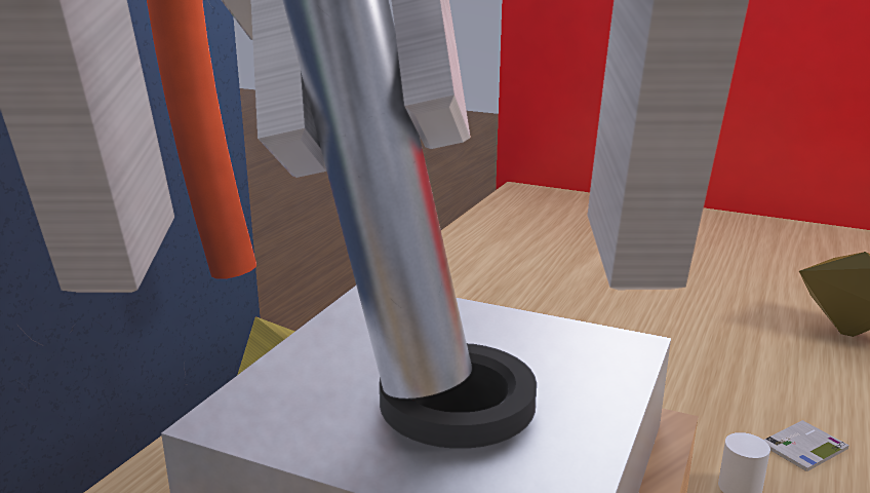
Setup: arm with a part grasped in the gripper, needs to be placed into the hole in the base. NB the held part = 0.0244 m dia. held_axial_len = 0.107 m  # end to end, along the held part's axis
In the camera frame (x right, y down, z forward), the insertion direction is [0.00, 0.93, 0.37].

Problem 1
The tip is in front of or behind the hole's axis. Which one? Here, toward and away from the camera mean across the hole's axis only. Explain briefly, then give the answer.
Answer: Tip at (427, 376), hole at (457, 380)
Gap along the axis ≈ 3.5 mm
Pushed straight in, it lands at (427, 388)
Its miss has a component of 8.4 px toward the viewer
Scale that way ≈ 1.94 px/mm
Offset = 8.4 / 1.94 = 4.3 mm
Answer: in front
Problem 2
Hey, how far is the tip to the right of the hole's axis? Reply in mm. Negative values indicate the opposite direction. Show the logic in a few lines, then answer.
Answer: Tip at (427, 376), hole at (457, 380)
Gap along the axis ≈ 3.5 mm
Pushed straight in, it lands at (427, 388)
Its miss has a component of 30.5 px to the left
Scale that way ≈ 3.69 px/mm
Offset = 30.5 / 3.69 = 8.3 mm
Answer: -8.3
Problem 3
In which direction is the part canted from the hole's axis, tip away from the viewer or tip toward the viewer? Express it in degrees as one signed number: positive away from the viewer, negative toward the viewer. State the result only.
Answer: -8
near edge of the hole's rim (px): (458, 408)
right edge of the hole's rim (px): (508, 380)
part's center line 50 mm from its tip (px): (383, 196)
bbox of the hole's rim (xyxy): [407, 355, 508, 408]
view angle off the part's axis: 68°
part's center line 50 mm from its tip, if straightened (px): (427, 197)
